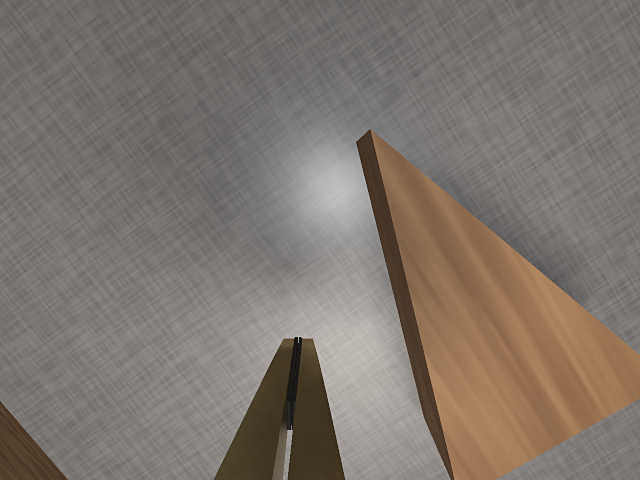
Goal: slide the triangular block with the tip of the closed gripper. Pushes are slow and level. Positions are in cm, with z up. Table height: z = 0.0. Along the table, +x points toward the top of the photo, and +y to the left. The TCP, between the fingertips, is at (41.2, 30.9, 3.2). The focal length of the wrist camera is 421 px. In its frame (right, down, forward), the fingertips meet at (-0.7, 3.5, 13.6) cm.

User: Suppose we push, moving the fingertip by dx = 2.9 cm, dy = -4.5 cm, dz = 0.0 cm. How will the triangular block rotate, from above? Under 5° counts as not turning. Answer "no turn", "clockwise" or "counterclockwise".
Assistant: clockwise

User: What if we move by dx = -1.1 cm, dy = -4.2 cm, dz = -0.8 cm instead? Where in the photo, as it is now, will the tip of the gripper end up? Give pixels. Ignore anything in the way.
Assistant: (421, 370)

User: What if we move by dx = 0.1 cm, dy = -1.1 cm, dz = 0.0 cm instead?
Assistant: (332, 344)

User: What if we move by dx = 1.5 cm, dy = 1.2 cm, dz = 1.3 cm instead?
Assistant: (255, 317)

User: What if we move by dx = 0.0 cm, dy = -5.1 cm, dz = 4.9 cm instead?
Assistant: (531, 443)
